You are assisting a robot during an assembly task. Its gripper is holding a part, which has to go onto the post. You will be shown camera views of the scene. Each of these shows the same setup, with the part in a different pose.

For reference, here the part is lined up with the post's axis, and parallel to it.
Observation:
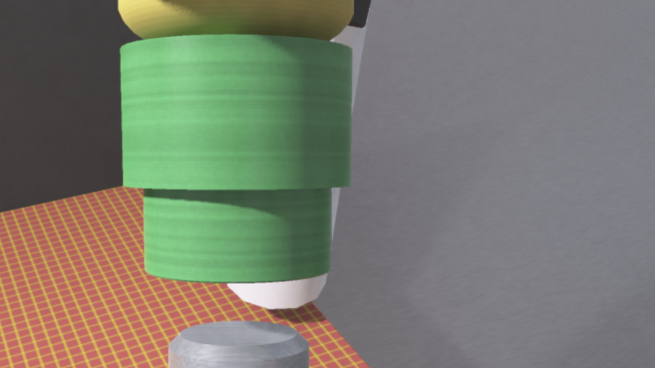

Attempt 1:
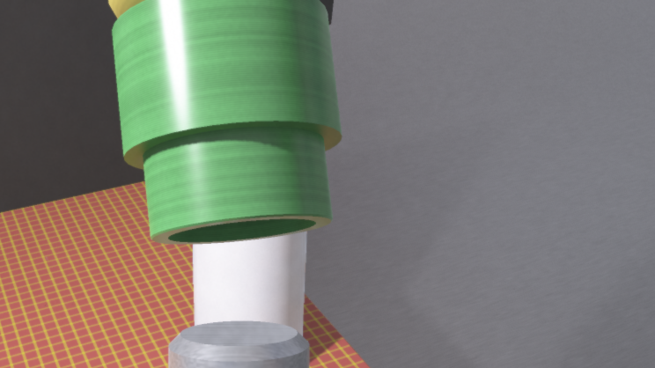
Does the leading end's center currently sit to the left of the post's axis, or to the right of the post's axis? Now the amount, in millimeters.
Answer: 1 mm right
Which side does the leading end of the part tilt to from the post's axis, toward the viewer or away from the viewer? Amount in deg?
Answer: 12° toward
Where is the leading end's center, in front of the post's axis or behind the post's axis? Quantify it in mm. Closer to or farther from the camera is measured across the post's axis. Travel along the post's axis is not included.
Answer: 3 mm behind

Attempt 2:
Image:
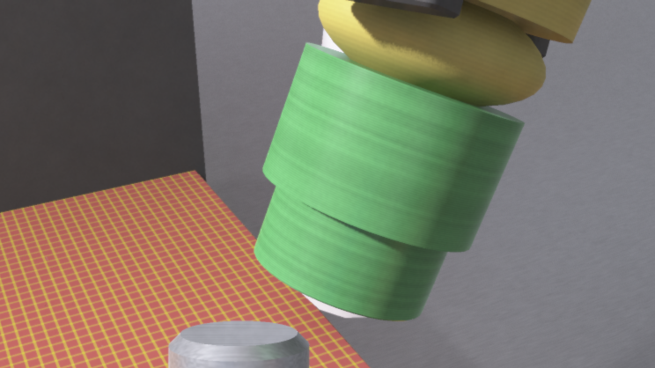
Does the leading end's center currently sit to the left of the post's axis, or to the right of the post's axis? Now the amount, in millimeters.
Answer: 17 mm right
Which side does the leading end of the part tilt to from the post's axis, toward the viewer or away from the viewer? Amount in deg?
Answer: 10° away
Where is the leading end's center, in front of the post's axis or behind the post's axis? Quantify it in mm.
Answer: 6 mm behind

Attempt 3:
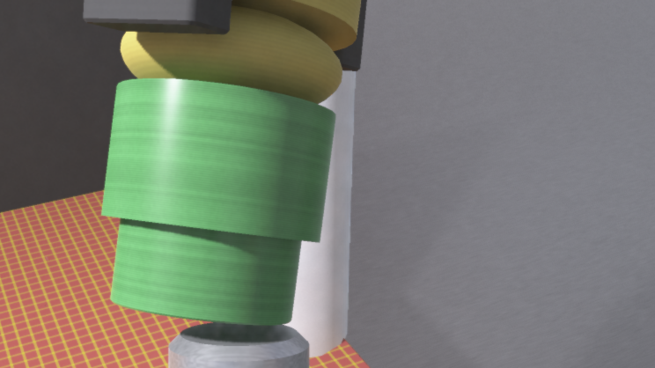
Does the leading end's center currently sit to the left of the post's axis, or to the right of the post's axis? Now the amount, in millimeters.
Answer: 6 mm left
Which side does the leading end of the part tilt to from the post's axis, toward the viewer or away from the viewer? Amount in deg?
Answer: 5° toward
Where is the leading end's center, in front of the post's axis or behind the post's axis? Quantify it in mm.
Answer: 3 mm behind

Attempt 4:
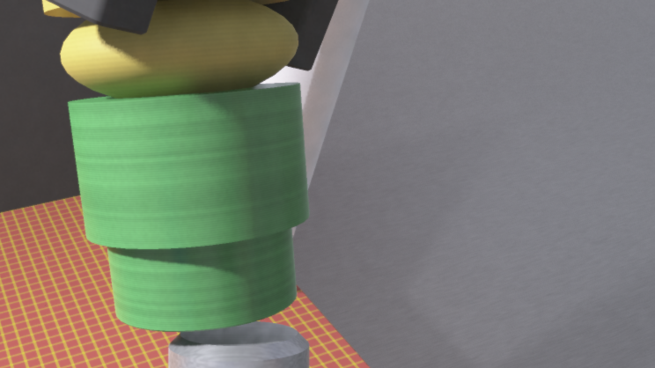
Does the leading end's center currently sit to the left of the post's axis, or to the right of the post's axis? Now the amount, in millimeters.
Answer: 5 mm left
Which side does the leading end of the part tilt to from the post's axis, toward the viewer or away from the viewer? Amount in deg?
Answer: 6° away
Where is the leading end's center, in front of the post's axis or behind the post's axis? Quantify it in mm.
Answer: 4 mm behind
